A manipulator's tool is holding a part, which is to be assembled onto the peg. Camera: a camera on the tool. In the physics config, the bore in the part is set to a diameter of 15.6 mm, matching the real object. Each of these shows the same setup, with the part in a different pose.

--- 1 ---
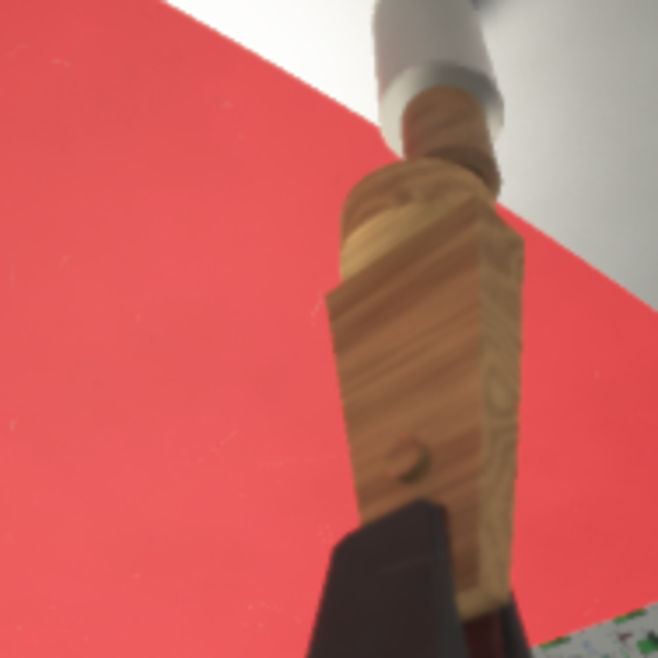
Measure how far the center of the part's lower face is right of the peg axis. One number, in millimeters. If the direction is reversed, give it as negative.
-6
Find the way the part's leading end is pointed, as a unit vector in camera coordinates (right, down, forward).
[0.05, -0.78, 0.62]

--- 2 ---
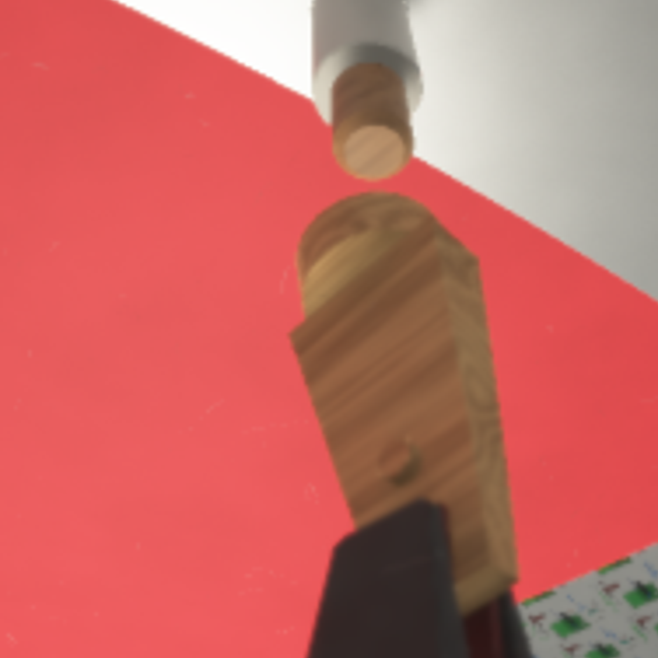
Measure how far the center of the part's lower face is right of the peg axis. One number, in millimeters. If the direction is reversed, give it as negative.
-2
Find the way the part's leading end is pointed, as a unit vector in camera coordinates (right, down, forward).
[-0.07, -0.68, 0.73]

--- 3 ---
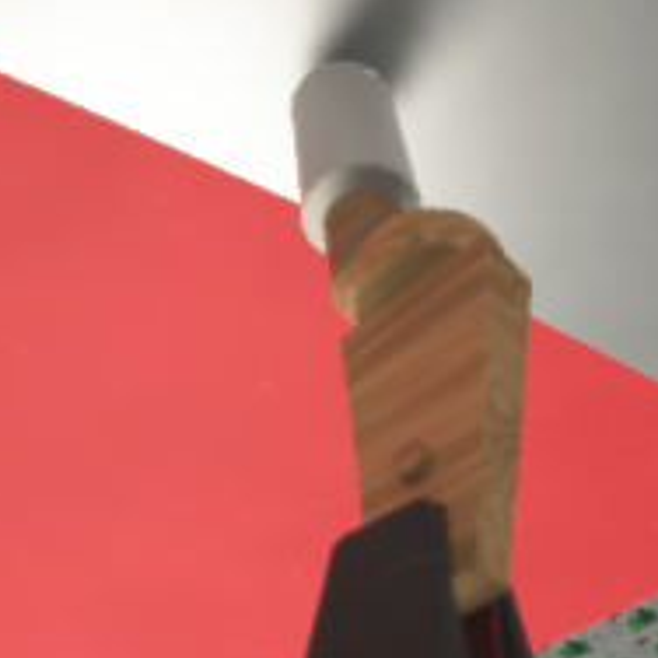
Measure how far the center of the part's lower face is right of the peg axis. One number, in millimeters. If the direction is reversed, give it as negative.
9
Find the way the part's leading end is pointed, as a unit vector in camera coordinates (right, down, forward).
[0.10, -0.65, 0.75]

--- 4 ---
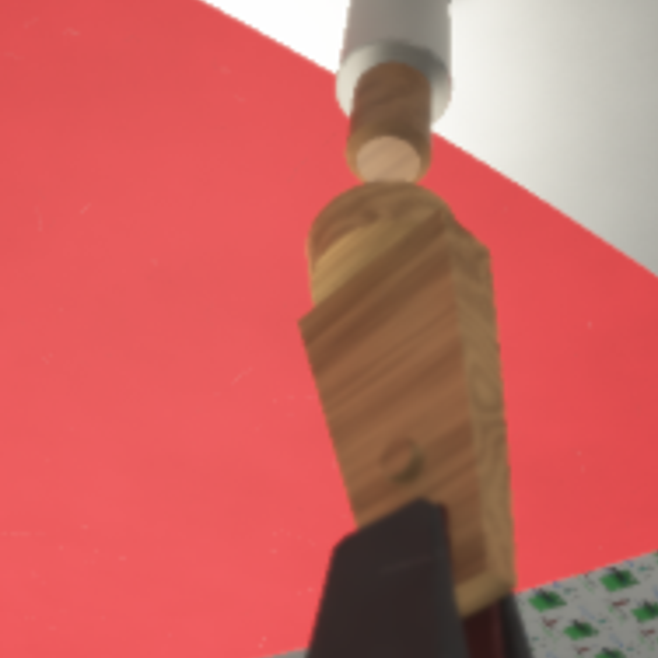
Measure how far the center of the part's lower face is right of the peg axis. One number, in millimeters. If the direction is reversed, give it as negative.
0
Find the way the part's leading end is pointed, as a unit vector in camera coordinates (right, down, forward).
[-0.04, -0.72, 0.70]
